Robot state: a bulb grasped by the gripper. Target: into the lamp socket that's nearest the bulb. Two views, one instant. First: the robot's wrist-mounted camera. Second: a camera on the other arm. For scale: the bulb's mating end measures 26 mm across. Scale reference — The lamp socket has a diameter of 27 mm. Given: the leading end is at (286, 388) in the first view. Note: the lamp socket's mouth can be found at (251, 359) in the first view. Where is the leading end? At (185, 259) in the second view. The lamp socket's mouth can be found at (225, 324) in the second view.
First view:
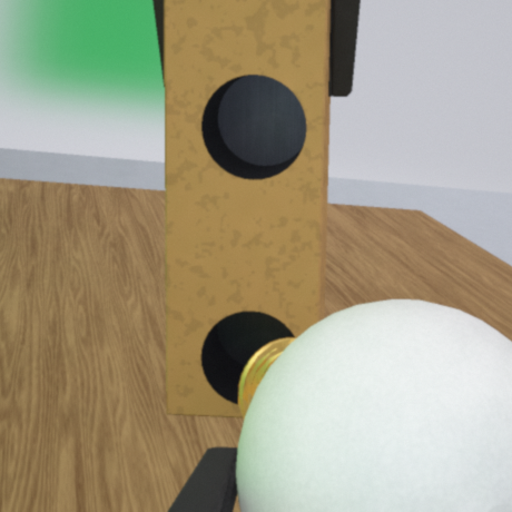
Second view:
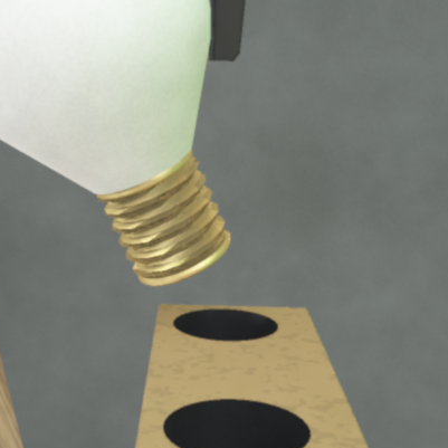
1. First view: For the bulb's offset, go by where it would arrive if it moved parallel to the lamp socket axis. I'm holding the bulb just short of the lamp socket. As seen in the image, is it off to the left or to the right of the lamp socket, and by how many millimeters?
To the right, 10.6 mm
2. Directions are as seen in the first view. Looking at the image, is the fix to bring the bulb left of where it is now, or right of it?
The fix is to bring it left.
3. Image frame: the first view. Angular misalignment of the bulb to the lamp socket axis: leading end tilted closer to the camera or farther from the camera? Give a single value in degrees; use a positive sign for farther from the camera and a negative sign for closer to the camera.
15.8
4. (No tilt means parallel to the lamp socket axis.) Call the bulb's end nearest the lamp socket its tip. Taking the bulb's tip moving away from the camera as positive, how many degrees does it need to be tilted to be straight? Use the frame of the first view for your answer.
-15.8°
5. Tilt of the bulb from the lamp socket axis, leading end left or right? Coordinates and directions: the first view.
Left
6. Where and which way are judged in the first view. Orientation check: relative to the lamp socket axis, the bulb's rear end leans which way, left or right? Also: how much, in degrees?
Right, 21.6°
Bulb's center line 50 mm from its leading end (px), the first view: (377, 449)
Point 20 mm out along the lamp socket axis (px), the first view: (240, 390)
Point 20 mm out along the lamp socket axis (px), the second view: (228, 247)
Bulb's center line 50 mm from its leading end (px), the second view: (96, 70)
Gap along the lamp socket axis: 16.5 mm
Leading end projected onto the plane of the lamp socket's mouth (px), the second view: (183, 322)
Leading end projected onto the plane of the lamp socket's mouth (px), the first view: (291, 362)
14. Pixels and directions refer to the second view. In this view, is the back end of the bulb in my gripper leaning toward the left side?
Yes
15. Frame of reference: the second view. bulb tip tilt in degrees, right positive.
24.4
